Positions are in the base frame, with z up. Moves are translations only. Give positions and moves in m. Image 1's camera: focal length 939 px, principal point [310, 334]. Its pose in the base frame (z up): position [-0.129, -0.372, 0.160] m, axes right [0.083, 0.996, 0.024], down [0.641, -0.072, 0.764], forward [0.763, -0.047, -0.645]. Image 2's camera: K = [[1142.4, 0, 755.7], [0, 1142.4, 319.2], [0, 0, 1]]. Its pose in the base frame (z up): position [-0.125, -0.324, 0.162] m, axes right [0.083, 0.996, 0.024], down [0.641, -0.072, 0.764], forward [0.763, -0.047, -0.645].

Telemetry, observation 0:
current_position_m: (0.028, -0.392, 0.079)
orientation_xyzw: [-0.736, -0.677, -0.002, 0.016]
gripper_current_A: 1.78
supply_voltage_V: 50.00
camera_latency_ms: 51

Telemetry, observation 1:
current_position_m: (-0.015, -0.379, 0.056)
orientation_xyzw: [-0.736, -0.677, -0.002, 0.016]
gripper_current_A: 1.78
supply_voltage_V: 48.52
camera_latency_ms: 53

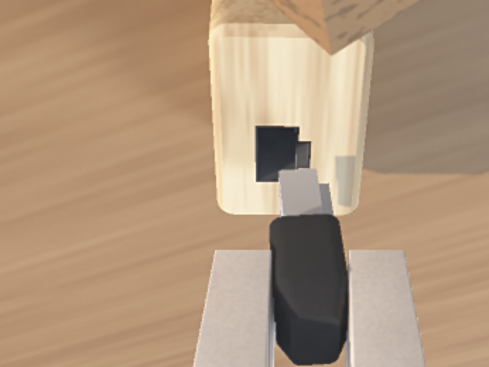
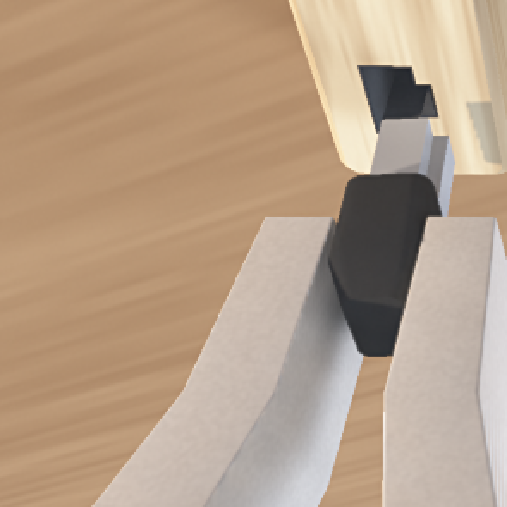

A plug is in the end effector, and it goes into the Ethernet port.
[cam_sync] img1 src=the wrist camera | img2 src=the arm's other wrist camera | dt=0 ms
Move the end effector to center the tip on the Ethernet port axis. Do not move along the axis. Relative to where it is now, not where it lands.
(-0.003, -0.003, 0.000)
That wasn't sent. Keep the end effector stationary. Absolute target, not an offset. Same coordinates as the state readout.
(-0.015, -0.379, 0.056)
